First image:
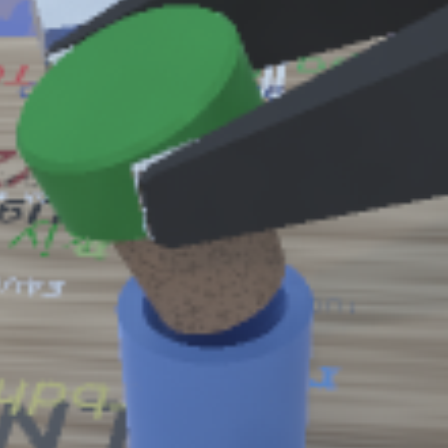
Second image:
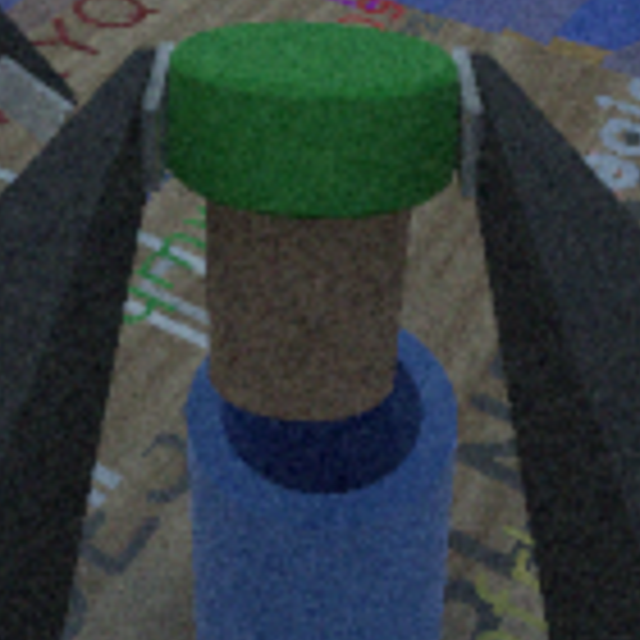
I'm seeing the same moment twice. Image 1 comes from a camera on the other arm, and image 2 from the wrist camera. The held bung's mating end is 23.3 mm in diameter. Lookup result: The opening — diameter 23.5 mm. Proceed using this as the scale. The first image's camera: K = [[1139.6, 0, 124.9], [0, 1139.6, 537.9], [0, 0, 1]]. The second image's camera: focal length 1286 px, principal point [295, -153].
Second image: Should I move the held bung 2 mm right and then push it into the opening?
No. Tilt the held bung's top 21.1 deg towards the camera, pivoting on its lower end. Then make that move, and guide it straight in.
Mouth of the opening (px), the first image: [214, 302]
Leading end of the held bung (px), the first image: [220, 282]
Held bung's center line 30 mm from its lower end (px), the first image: [143, 128]
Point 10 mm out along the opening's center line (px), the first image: [213, 249]
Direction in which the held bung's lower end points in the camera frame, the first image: [0.41, 0.55, 0.73]
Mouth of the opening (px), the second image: [321, 405]
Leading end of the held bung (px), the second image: [300, 372]
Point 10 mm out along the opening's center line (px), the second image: [322, 343]
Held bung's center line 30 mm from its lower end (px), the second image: [311, 117]
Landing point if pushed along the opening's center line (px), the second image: [300, 405]
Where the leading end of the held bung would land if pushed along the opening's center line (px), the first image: [220, 310]
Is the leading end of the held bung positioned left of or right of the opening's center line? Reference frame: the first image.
Right
